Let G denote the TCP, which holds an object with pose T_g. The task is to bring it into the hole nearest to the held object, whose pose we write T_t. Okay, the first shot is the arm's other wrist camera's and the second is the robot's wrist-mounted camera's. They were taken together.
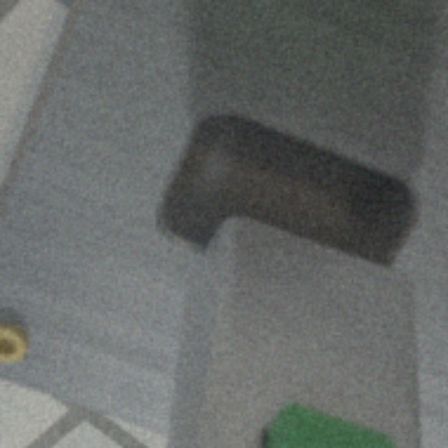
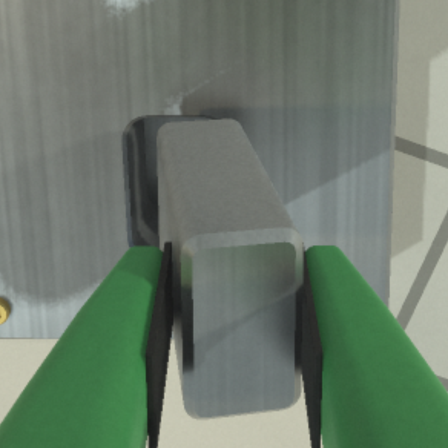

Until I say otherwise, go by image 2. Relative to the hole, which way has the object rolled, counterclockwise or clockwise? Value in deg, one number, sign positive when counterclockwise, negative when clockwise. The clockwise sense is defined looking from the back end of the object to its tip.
-1

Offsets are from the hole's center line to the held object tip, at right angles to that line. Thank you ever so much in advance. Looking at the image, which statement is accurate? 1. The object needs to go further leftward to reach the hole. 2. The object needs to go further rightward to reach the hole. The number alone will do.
1

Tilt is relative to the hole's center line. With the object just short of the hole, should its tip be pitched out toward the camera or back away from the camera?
Out toward the camera

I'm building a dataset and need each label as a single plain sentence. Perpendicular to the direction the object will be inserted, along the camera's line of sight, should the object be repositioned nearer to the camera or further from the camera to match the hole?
It should be repositioned further from the camera.

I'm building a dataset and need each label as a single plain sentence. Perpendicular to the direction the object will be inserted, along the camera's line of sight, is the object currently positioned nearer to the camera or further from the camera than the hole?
It is positioned nearer to the camera.

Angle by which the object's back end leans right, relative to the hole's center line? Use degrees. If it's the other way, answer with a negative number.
11
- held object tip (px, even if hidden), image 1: (300,279)
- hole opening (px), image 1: (287,213)
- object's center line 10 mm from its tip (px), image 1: (297,365)
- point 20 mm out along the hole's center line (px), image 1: (287,347)
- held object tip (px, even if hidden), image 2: (200,185)
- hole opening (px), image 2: (178,191)
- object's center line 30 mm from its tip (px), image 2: (238,309)
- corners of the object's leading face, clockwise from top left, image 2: (163,127), (234,123), (235,241), (166,247)
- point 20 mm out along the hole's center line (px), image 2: (158,271)
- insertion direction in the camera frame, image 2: [0.03, -0.25, 0.97]
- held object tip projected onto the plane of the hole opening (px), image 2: (202,172)
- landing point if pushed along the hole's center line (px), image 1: (300,253)

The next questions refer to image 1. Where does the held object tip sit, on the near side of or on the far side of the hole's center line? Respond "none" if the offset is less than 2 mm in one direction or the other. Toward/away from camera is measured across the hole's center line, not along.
far side

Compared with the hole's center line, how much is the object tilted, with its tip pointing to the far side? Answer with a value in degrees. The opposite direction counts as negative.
-12

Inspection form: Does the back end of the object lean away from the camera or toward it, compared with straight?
The back end leans 12° away from the camera.
